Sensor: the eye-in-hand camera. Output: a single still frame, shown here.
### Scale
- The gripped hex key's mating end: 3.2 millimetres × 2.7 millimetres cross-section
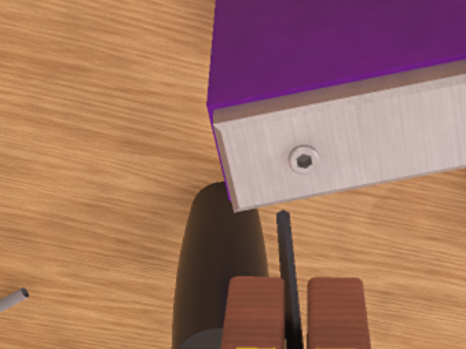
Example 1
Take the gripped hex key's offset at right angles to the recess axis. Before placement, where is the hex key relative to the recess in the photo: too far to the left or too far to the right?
It's too far to the left.

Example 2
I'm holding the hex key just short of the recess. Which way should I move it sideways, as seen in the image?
Right.

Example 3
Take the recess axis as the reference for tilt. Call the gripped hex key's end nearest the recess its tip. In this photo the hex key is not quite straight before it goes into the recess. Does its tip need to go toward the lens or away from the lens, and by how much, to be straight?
Toward the lens, 2°

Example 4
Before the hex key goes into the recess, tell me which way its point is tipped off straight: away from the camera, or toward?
Away

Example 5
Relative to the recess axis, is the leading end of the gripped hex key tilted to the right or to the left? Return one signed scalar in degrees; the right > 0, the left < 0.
1

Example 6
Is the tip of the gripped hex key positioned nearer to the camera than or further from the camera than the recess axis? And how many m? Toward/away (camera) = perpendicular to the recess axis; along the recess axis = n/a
Further, 0.0054 m

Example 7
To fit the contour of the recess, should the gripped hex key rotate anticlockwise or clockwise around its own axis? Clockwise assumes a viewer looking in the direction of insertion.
Anticlockwise

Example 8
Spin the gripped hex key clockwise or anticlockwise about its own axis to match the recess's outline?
Anticlockwise
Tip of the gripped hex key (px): (282, 216)
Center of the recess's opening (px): (304, 161)
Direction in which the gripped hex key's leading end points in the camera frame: [-0.01, -0.41, 0.91]
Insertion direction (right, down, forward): [-0.03, -0.43, 0.90]
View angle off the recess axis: 24 deg
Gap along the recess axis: 0.0135 m
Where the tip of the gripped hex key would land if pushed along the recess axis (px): (279, 187)
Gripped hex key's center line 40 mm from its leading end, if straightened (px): (296, 328)
